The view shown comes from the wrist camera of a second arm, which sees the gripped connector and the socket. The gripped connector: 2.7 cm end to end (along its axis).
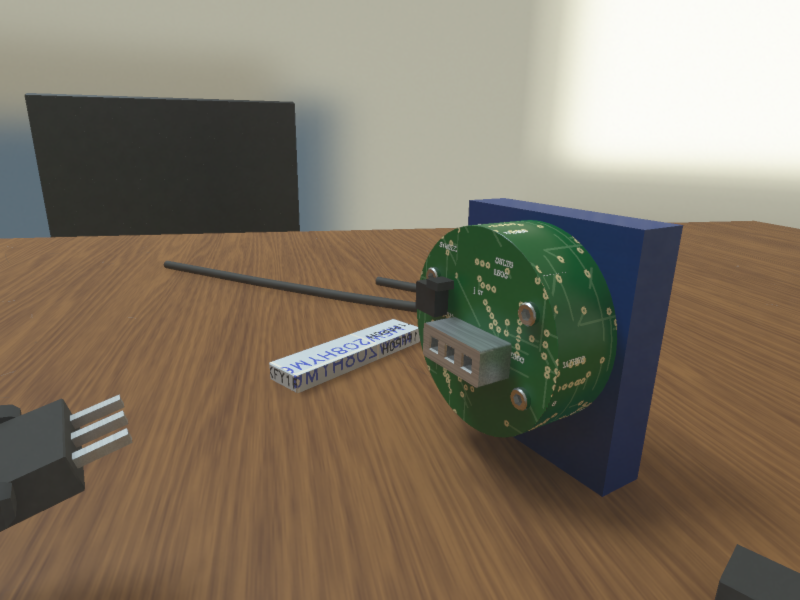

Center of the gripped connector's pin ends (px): (125, 417)
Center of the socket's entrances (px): (449, 353)
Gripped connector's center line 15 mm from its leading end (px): (51, 450)
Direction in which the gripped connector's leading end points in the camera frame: [0.83, -0.38, 0.41]
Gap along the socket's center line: 85 mm
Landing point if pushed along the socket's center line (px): (436, 345)

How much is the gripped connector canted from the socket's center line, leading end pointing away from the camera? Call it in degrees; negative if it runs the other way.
-7

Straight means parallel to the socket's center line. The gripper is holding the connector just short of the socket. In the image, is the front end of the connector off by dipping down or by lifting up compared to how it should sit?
up

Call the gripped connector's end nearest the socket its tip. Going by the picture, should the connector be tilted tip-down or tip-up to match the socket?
tip-down

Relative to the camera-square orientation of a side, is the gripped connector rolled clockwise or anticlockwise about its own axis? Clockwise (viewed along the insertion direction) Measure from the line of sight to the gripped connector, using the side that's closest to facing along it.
Clockwise

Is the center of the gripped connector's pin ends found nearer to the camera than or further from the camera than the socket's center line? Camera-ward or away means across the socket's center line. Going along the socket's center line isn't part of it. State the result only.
Further

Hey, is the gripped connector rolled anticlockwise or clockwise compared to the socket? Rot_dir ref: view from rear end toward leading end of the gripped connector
Clockwise
